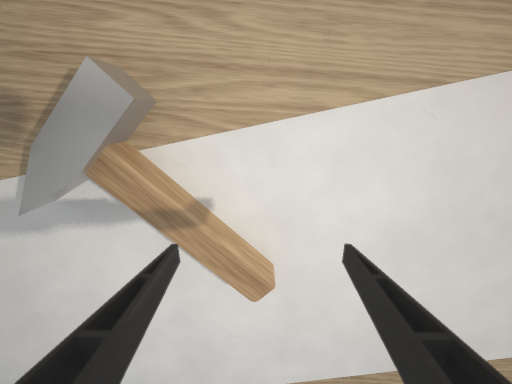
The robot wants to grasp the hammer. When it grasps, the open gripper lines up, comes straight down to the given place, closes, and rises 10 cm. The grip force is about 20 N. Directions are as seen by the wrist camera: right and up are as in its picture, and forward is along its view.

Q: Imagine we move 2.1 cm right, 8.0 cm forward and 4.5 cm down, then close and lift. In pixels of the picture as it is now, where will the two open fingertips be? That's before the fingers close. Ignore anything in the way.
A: [236, 280] and [331, 280]

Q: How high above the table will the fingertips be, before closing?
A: 1.6 cm

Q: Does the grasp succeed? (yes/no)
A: no
